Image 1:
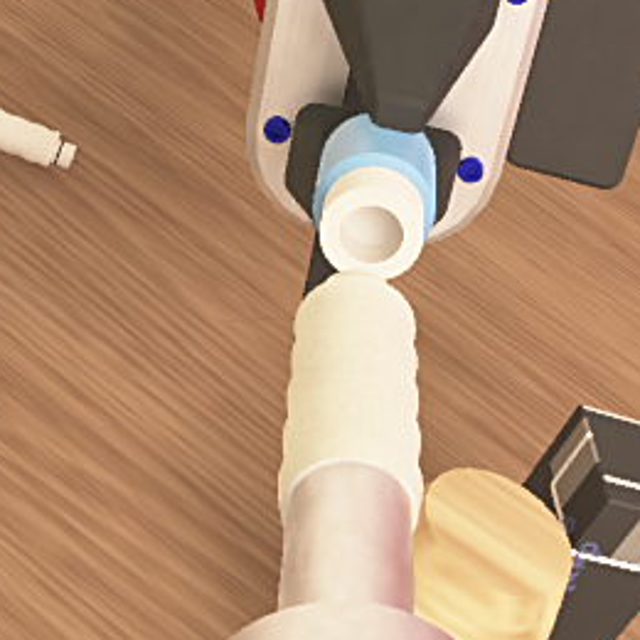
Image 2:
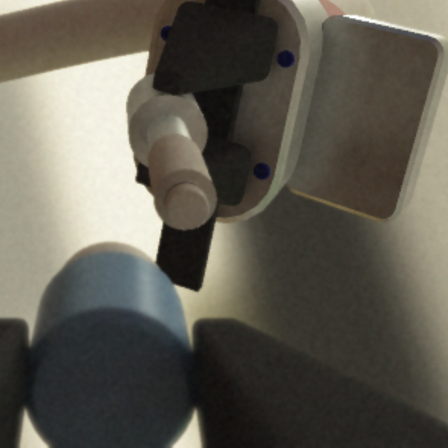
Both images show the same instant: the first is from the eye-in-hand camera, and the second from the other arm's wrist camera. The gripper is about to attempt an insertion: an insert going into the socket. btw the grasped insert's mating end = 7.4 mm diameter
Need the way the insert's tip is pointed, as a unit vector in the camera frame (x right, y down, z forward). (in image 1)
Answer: [0.00, -0.49, 0.87]

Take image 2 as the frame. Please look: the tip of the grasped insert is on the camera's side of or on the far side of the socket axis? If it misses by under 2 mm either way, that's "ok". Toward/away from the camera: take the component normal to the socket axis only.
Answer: far side

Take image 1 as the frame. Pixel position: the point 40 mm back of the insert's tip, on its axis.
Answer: [347, 565]

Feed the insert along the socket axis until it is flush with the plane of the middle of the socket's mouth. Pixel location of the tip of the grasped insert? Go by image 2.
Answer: [220, 314]

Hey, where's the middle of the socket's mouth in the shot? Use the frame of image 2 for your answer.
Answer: [110, 294]

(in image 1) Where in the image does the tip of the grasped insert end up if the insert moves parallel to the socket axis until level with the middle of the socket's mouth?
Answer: [373, 137]

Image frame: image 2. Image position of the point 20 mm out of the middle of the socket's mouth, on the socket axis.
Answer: [110, 240]

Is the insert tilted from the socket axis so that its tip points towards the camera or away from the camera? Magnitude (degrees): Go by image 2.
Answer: away, 2°

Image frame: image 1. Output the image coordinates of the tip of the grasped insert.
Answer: [355, 300]

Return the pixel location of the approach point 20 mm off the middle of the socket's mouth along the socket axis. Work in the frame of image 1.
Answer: [364, 308]

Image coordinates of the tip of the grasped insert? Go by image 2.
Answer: [187, 210]

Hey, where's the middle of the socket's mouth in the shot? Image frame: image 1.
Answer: [371, 234]

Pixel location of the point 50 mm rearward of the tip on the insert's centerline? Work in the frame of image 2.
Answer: [168, 138]
